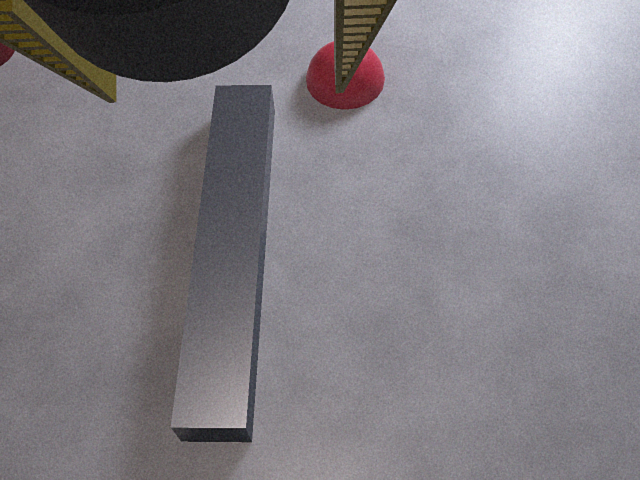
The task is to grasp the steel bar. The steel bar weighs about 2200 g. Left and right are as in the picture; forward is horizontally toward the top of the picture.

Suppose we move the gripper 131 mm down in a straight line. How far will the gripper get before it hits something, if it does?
All the way
